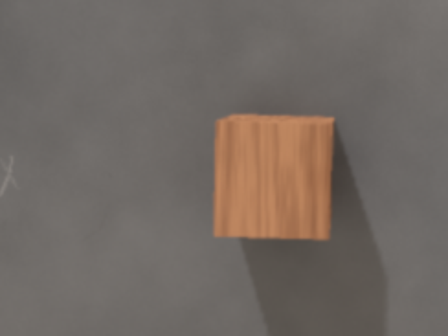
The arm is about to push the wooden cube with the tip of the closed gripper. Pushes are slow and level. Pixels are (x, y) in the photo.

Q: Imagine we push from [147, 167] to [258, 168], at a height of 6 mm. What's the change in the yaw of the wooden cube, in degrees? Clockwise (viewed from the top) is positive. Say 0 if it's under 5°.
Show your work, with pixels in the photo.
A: In the photo, it goes mostly right.
The center of mass is at [277, 172]. Projected to the push's height, it's at [280, 168].
The push's line passes through the center of mass.
Pushing right, through the center of mass, slides it with almost no turn.
Answer: 0
